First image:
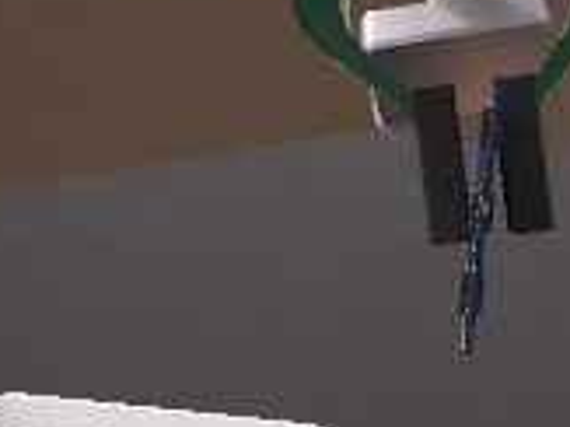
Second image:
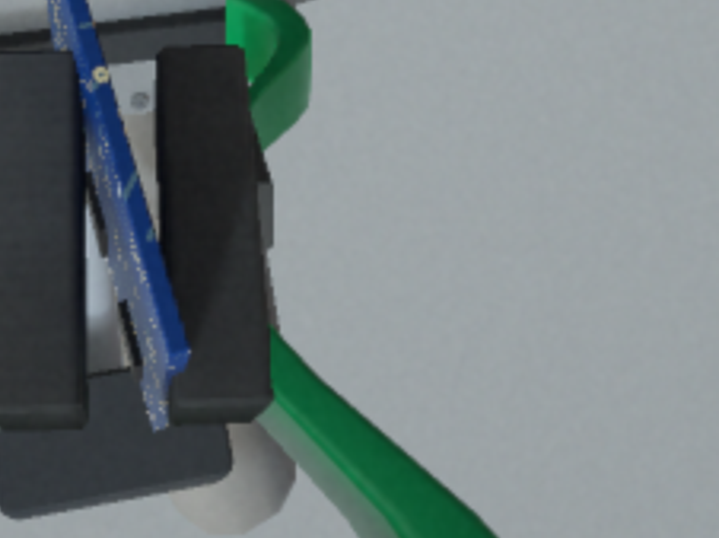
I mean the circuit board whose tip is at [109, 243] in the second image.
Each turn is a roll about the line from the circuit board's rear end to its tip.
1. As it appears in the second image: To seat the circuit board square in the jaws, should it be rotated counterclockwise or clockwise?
Clockwise

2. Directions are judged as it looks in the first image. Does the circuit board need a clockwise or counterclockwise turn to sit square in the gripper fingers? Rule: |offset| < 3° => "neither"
Counterclockwise

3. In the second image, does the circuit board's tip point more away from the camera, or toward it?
Away

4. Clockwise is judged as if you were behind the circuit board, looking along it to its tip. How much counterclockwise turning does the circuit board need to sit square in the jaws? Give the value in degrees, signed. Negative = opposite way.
-14.5
